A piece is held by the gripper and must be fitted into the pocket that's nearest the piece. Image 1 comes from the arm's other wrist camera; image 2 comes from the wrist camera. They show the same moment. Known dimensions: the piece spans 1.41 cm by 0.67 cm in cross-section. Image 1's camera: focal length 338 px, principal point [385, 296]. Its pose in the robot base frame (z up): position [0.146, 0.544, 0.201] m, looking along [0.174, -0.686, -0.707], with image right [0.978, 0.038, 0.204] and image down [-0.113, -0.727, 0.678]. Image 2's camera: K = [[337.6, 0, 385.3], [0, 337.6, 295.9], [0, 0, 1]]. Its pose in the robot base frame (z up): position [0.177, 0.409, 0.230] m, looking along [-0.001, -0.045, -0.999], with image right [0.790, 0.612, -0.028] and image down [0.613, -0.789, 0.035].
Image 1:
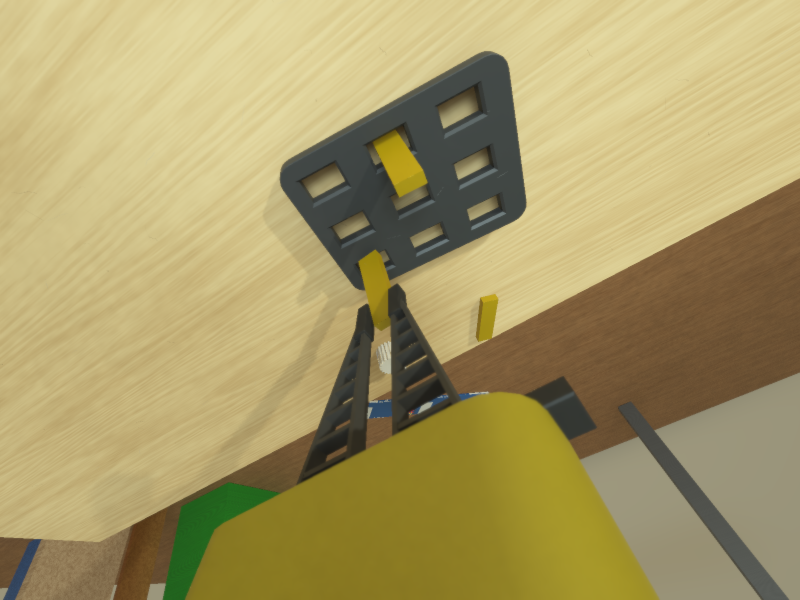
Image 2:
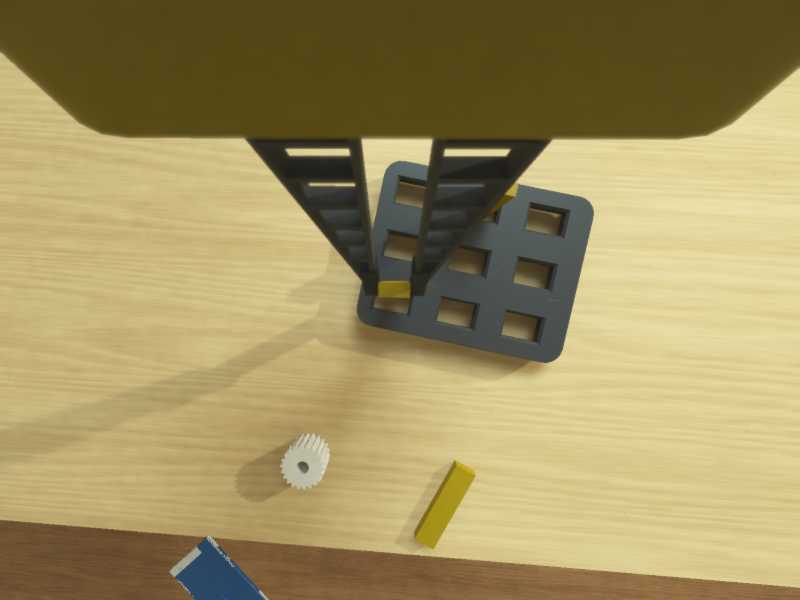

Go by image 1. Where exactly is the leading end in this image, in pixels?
[369, 258]
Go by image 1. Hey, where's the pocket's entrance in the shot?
[374, 265]
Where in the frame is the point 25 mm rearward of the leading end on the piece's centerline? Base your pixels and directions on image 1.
[376, 283]
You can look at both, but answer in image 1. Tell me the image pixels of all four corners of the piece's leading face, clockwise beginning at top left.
[358, 261], [375, 249], [381, 255], [364, 266]
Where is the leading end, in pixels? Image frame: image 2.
[395, 286]
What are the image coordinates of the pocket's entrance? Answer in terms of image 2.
[392, 300]
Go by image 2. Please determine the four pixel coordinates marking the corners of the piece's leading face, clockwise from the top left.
[384, 280], [407, 281], [407, 292], [384, 291]
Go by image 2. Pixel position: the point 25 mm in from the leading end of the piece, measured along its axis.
[395, 287]
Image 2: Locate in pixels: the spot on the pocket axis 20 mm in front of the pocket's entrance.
[392, 301]
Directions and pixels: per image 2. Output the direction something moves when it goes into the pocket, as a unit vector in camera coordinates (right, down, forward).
[0.03, -0.03, 1.00]
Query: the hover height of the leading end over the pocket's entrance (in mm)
1 mm
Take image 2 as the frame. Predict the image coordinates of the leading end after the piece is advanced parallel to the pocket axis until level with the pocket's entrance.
[395, 286]
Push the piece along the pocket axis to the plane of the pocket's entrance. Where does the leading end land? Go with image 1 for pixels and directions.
[369, 257]
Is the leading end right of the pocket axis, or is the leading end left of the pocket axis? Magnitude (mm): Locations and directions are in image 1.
Left, 2 mm
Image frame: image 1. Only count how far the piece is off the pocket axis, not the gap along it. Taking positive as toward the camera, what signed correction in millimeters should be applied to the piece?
-9 mm
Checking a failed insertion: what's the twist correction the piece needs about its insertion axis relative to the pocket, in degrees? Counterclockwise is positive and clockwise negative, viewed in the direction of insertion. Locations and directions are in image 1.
-11°
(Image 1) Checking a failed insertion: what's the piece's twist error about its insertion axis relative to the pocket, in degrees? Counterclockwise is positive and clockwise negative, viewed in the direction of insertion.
11°
